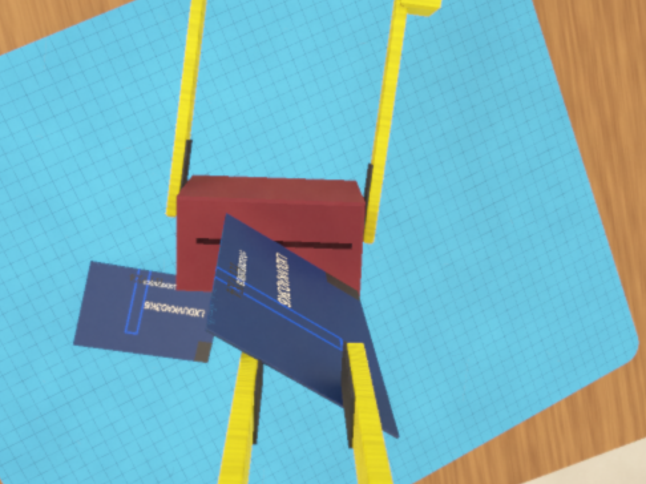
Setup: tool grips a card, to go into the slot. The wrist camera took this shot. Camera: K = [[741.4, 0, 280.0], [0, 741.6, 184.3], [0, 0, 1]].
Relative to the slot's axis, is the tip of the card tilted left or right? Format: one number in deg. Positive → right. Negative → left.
-3
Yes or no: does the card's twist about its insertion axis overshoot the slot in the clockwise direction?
Yes
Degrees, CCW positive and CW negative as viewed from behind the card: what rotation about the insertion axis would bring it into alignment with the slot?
31°
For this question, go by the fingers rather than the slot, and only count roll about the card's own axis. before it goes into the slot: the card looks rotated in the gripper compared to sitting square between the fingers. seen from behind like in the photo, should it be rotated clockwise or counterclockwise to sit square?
counterclockwise
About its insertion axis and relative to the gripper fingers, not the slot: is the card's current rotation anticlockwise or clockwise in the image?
clockwise
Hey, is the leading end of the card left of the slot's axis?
No
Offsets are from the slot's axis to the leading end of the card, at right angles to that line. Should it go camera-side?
Yes.
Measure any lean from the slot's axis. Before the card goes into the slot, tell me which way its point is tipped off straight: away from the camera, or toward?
Toward
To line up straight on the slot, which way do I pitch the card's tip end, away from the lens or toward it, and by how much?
Away from the lens, 4°
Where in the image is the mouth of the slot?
(273, 243)
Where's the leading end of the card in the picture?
(292, 253)
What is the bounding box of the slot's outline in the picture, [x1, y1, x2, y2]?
[196, 237, 351, 249]
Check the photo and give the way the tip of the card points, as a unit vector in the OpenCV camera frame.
[-0.02, -0.27, 0.96]
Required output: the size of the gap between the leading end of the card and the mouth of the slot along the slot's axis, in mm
6
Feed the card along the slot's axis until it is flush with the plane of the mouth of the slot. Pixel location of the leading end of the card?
(292, 248)
